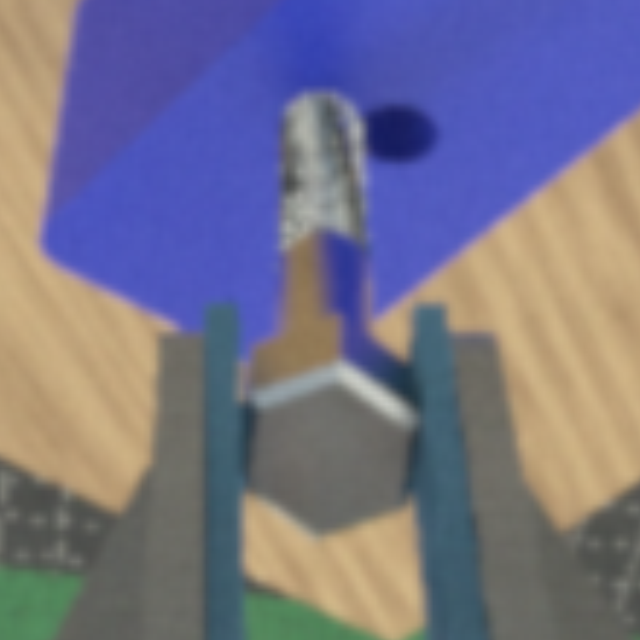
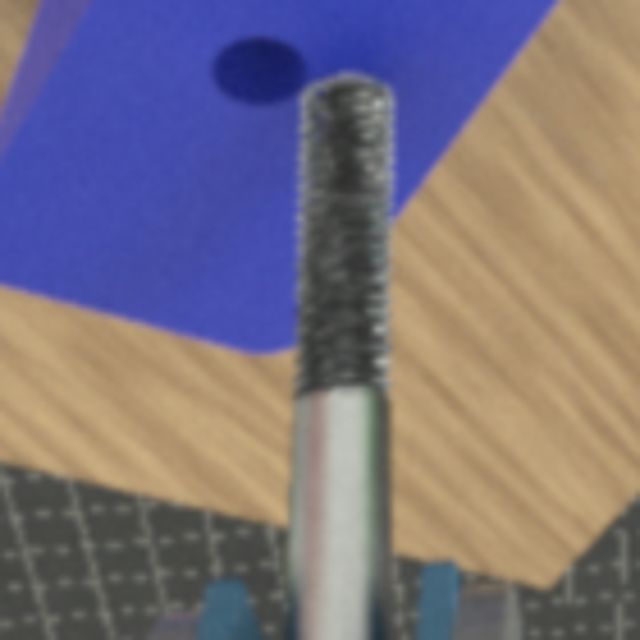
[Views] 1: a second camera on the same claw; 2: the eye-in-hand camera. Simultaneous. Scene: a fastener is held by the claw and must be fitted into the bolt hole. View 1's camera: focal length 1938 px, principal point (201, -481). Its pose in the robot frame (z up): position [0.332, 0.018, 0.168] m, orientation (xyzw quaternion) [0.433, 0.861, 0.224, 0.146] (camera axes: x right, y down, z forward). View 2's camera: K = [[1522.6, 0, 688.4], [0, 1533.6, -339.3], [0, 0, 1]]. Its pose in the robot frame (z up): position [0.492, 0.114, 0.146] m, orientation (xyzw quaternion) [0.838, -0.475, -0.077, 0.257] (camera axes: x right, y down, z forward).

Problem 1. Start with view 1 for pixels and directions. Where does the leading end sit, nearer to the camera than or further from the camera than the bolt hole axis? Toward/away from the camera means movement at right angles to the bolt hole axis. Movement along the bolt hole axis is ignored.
Nearer
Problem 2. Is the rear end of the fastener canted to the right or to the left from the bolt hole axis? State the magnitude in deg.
1 degree right
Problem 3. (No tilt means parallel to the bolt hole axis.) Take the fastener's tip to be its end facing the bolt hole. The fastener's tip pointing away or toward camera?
away
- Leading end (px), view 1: (320, 128)
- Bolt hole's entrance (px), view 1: (396, 134)
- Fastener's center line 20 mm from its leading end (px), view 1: (324, 279)
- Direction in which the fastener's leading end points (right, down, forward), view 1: [0.05, -0.16, 0.99]
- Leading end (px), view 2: (347, 91)
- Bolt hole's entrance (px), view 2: (260, 72)
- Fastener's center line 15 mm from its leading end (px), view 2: (343, 328)
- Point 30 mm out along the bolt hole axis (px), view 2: (184, 514)
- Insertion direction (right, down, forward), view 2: [-0.11, -0.50, 0.86]
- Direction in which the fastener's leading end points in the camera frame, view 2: [-0.12, -0.78, 0.61]
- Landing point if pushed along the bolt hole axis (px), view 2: (349, 79)
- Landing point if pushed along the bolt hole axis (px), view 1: (320, 116)
